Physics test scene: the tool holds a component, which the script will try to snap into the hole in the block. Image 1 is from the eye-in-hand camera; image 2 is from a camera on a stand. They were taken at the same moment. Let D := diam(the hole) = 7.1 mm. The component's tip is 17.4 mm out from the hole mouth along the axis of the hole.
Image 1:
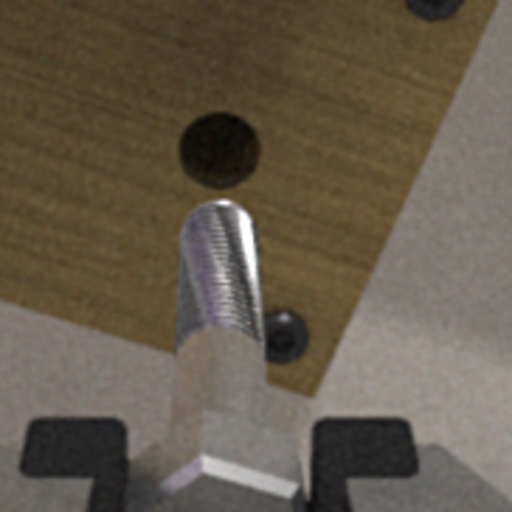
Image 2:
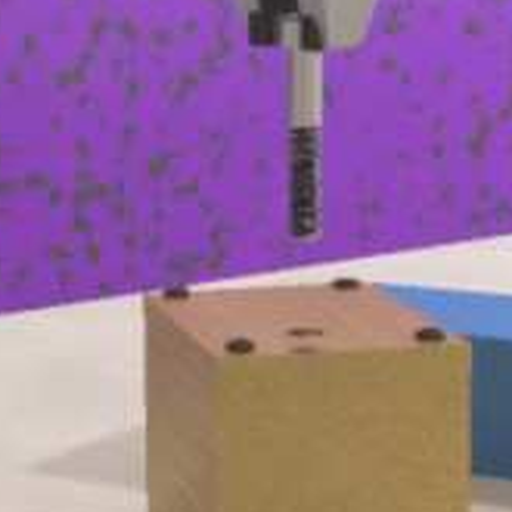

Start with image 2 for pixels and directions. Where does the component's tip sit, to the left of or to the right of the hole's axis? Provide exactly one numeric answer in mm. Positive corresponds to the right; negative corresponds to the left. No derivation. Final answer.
0
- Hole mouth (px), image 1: [219, 151]
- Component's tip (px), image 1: [219, 235]
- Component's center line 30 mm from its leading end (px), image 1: [219, 447]
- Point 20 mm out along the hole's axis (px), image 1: [219, 249]
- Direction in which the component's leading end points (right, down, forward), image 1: [0.00, -0.52, 0.85]
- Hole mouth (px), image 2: [305, 332]
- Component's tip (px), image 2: [304, 237]
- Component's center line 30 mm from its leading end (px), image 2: [304, 70]
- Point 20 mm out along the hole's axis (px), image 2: [304, 223]
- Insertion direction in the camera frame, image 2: [0.05, 0.98, 0.20]
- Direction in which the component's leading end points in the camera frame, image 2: [0.05, 0.98, 0.20]
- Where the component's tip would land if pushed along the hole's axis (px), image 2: [305, 332]
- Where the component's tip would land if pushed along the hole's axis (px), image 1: [219, 151]
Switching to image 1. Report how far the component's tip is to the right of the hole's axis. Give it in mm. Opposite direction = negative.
0
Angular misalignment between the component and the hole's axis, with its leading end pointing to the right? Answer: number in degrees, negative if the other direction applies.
0
